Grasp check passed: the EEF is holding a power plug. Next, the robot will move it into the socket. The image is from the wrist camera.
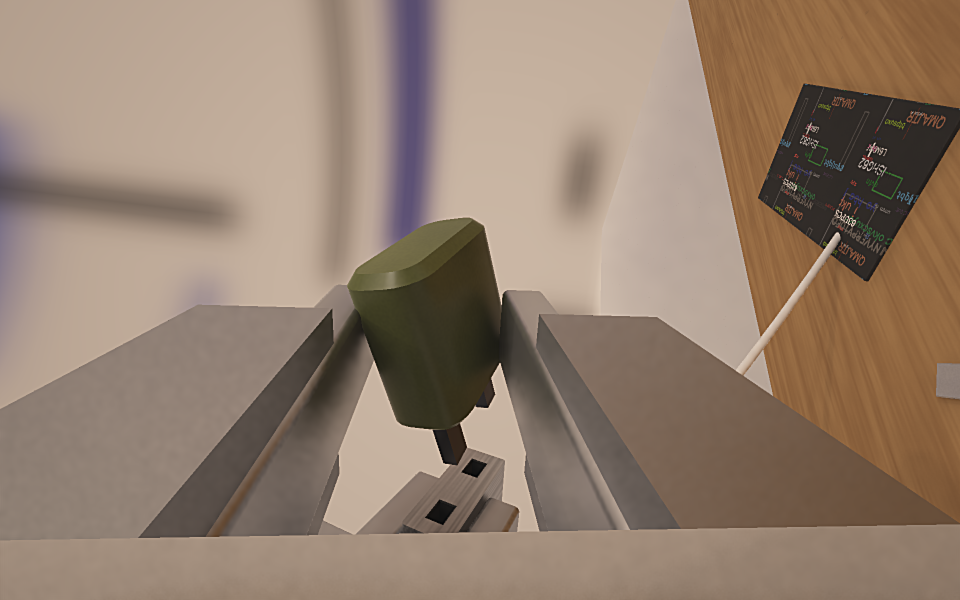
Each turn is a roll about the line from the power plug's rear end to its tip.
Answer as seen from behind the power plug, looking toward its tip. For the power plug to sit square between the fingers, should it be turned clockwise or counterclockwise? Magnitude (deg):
25.8 deg counterclockwise
